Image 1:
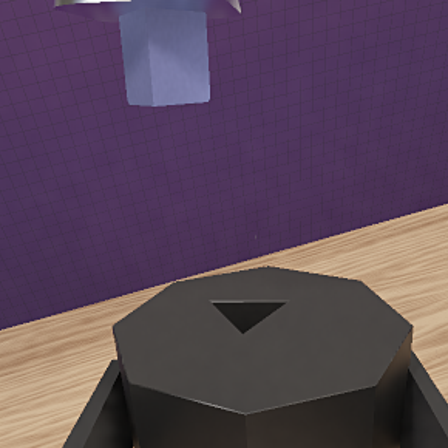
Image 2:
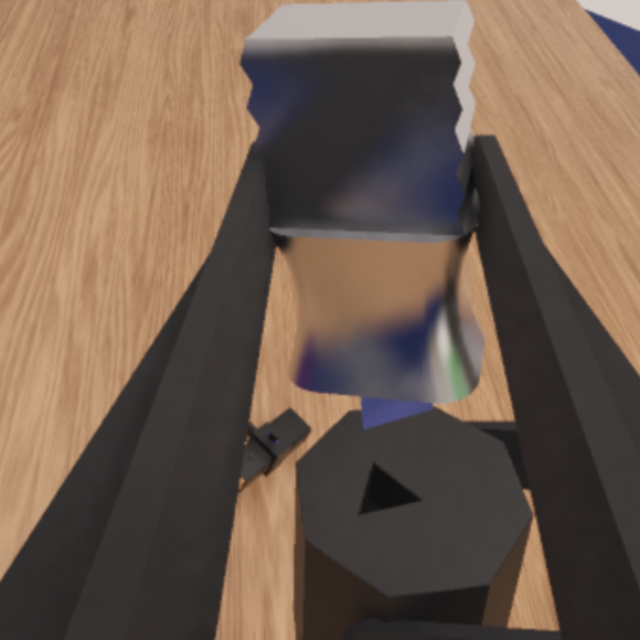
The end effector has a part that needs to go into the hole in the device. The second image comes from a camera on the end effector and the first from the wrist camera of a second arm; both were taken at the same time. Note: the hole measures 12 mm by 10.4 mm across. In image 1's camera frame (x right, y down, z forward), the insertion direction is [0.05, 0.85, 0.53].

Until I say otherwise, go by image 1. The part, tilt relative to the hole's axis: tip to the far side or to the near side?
near side
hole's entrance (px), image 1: [247, 311]
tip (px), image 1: [164, 104]
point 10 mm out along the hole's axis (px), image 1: [243, 248]
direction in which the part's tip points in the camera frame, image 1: [0.04, 0.91, 0.41]
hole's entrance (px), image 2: [384, 491]
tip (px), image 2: [391, 406]
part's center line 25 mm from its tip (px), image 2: [380, 269]
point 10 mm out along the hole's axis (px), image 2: [388, 452]
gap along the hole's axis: 30.0 mm
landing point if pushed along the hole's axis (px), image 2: [379, 535]
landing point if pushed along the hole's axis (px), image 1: [186, 313]
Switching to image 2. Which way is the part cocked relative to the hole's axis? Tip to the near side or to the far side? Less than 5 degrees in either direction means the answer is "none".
none
